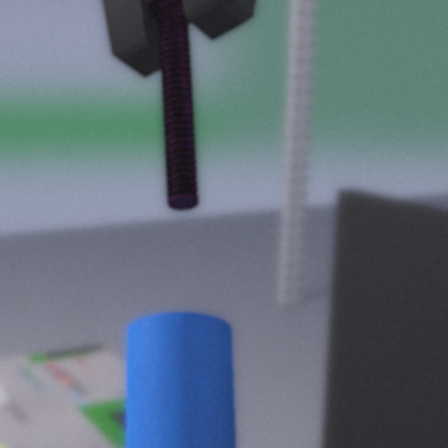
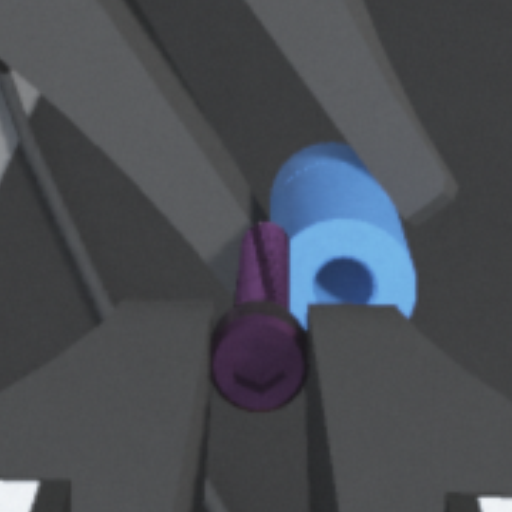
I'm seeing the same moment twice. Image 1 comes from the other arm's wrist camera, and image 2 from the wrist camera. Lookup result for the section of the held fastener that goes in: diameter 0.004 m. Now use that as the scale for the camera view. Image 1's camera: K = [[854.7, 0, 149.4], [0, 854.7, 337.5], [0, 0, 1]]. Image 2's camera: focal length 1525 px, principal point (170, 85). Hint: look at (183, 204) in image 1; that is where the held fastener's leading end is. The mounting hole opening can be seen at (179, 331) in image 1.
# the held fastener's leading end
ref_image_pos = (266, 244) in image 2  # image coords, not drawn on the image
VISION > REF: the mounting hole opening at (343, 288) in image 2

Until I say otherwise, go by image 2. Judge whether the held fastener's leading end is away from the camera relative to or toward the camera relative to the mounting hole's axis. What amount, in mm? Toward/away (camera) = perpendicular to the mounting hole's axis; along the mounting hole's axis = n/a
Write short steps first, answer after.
Image 2: tip at (266, 244), mounting hole at (343, 288)
Image 1: tip at (183, 204), mounting hole at (179, 331)
Let g be the gap along the axis, d the offset away from image 2's camera, and s the offset to the right in image 2
s ≈ -6.2 mm
In image 2 it looks -4.2 mm out along the axis: 0.33 g + 0.94 d + 0.06 s = -4.2
In image 1 it looks 14.4 mm out along the axis: 0.94 g - 0.29 d - 0.19 s = 14.4
Solving: g = 11.6 mm, d = -8.1 mm
Final answer: Toward, 8.1 mm
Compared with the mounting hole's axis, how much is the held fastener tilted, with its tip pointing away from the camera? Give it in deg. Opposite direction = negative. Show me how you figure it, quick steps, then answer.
If it were straight, the held fastener would be seen about 18° from end-on
It's seen about 14° from end-on
Its back end leans 18 - 14 = 4° toward the camera, so its tip points away from the camera
Final answer: 4
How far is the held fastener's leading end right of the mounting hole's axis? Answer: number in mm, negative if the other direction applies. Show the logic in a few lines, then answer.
Tip at (266, 244), mounting hole at (343, 288)
Gap along the axis ≈ 11.6 mm
Pushed straight in, it lands at (266, 204)
Its miss has a component of 70.5 px left
Scale that way ≈ 11.41 px/mm
Offset = 70.5 / 11.41 = 6.2 mm
Final answer: -6.2
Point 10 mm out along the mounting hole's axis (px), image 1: (177, 256)
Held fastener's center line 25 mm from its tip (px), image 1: (173, 19)
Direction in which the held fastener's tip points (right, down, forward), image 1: [0.04, 0.96, -0.29]
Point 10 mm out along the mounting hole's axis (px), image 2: (349, 328)
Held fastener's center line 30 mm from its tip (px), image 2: (258, 364)
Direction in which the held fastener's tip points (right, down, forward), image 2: [0.08, -0.14, 0.99]
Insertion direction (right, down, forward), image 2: [0.06, -0.20, 0.98]
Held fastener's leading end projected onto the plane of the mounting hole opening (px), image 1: (185, 298)
